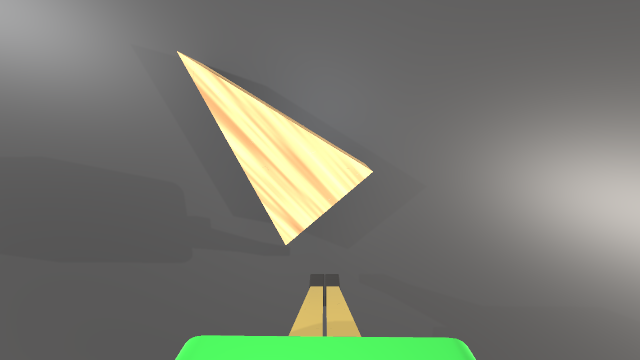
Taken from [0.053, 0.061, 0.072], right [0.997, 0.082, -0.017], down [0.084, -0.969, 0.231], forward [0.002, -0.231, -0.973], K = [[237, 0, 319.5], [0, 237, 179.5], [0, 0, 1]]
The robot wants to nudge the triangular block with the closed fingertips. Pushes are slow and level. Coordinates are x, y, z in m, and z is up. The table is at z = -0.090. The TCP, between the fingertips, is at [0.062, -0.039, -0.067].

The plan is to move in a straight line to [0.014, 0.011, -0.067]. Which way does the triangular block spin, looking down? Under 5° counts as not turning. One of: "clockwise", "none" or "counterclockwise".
clockwise

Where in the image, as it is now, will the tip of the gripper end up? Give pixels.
[255, 201]

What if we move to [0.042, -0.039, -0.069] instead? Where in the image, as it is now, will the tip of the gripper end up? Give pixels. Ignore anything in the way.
[295, 273]

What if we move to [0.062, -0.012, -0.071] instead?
[328, 237]

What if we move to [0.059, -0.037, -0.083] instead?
[321, 261]

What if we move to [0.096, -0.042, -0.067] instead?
[375, 286]
